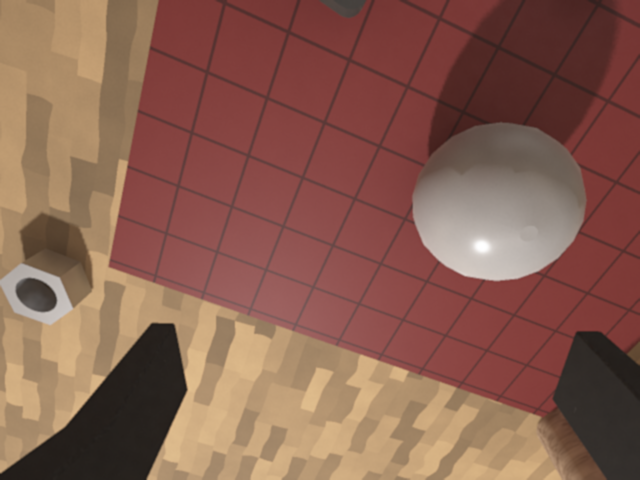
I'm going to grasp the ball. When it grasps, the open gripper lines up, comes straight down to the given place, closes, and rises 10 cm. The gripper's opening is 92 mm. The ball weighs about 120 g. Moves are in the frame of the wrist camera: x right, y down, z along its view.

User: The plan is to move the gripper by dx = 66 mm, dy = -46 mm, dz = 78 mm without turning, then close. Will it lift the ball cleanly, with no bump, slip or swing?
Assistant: Yes

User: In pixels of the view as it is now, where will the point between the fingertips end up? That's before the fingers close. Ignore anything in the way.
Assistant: [492, 204]

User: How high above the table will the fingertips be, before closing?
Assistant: 45 mm

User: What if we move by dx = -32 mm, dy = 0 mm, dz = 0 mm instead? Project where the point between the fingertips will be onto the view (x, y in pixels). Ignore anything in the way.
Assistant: [239, 363]

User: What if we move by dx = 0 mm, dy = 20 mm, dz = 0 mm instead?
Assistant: [368, 447]

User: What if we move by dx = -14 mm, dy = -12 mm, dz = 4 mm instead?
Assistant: [310, 308]

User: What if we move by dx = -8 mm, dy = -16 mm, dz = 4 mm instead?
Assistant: [336, 293]

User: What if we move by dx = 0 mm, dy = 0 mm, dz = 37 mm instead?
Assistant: [355, 327]

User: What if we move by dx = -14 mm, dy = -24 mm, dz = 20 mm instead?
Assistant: [312, 260]
